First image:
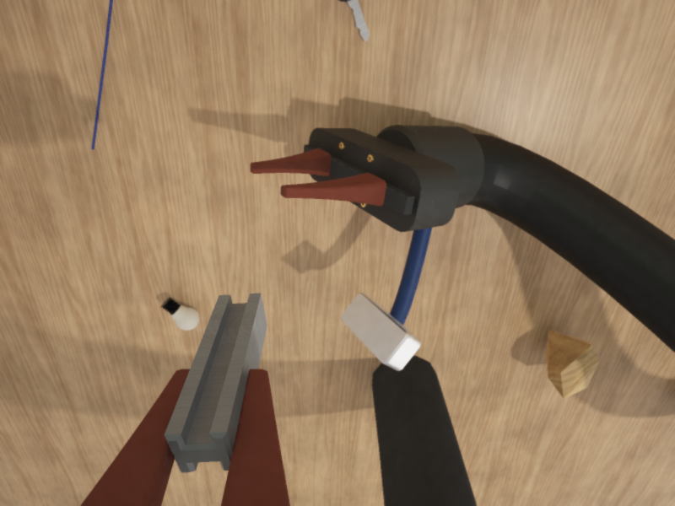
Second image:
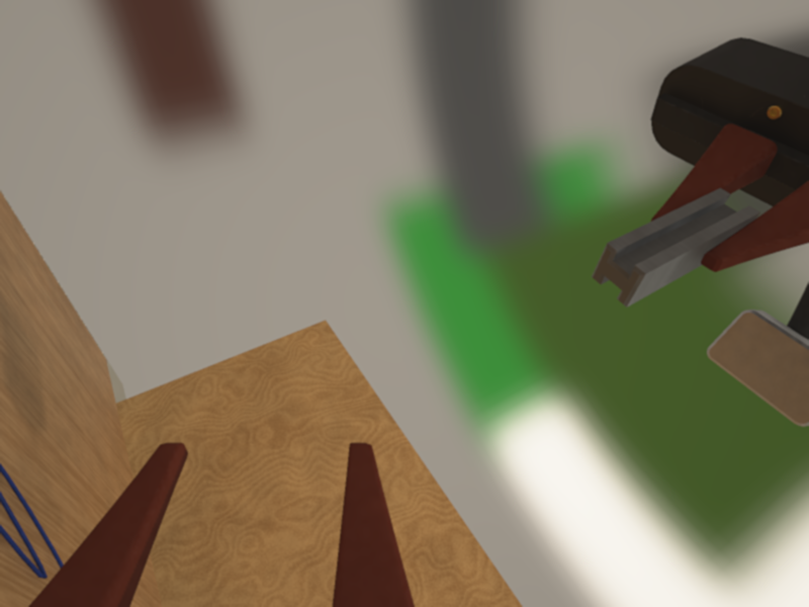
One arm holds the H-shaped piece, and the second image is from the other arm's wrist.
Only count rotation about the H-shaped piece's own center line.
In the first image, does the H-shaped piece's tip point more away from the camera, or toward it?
Away

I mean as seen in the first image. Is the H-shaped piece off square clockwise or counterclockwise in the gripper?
Counterclockwise

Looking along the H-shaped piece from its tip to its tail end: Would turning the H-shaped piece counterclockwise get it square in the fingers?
Yes

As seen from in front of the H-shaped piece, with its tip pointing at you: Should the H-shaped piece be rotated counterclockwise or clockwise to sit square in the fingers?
Counterclockwise
